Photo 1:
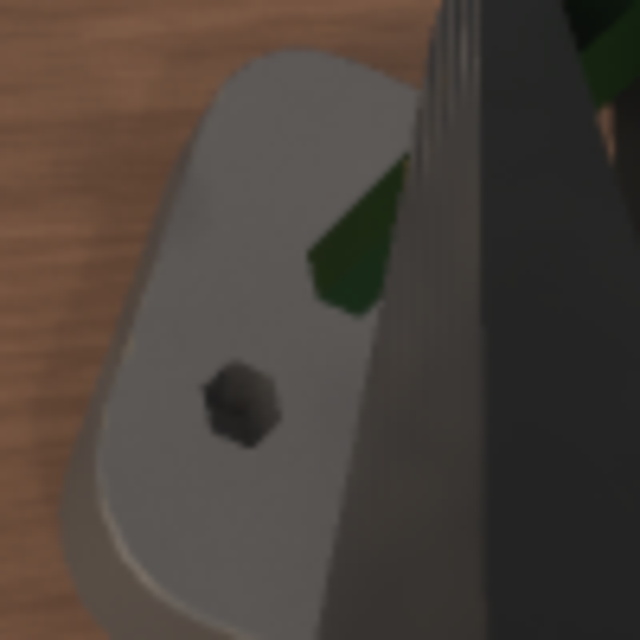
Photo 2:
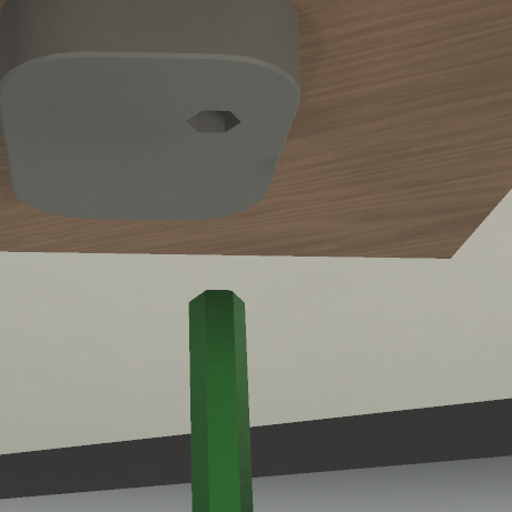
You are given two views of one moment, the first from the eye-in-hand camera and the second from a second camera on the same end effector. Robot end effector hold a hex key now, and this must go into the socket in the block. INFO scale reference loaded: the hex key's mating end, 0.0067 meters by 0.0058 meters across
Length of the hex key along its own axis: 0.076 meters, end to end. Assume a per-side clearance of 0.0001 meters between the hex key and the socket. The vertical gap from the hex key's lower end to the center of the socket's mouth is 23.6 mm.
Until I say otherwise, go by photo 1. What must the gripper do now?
Tilt the hex key's back end 9° up in the image, pivoting on its tip. Then guide it straight in.
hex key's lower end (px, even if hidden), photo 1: x=347, y=270
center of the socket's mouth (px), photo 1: x=242, y=403
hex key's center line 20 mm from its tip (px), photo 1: x=445, y=179
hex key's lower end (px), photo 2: x=216, y=299
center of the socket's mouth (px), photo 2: x=213, y=121
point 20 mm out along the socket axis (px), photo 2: x=216, y=271
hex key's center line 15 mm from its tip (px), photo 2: x=219, y=416
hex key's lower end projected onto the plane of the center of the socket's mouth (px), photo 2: x=213, y=121
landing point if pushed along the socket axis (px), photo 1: x=242, y=404
